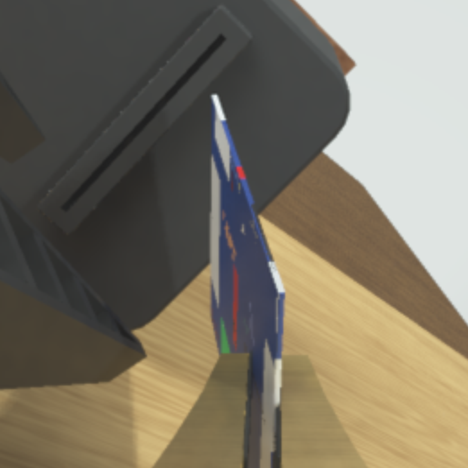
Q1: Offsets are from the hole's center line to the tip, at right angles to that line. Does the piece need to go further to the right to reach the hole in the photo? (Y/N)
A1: N
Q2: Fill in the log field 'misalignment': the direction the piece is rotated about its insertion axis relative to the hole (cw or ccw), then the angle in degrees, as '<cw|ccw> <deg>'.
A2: ccw 43
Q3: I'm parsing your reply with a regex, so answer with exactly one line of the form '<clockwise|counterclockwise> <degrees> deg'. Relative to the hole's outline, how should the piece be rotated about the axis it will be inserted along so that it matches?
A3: clockwise 43 deg
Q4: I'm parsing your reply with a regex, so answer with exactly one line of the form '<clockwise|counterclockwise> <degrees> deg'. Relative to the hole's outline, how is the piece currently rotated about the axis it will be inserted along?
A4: counterclockwise 43 deg
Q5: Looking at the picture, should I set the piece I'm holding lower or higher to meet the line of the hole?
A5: higher
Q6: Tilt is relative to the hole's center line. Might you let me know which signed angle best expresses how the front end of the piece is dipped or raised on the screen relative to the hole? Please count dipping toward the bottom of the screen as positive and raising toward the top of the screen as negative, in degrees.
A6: -9°
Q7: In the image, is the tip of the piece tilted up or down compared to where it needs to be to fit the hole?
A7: up
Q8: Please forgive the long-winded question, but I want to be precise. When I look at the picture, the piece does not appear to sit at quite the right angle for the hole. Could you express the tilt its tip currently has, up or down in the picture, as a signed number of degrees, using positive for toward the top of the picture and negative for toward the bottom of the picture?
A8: +9°
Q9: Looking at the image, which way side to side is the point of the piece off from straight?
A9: Left
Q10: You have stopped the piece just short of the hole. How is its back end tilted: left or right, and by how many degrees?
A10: Right, 10°
